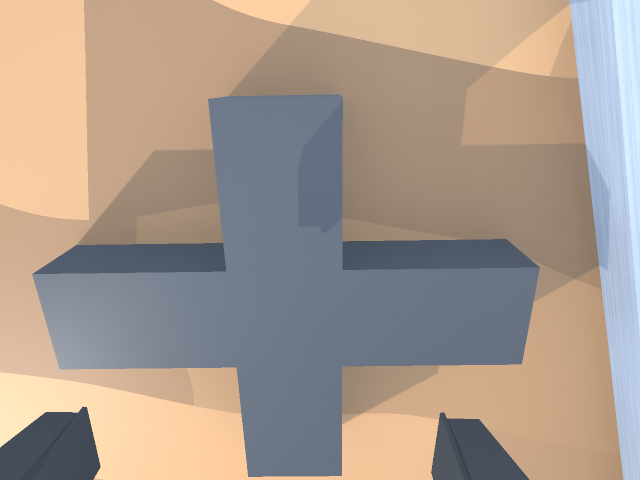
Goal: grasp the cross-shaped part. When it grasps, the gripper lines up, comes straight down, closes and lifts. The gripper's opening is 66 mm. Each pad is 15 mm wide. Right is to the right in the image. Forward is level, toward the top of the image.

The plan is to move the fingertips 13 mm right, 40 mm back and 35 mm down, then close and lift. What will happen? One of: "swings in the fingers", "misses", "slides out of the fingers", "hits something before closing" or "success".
success

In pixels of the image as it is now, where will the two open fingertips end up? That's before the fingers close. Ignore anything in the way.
[222, 445] and [437, 448]

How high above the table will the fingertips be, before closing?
12 mm
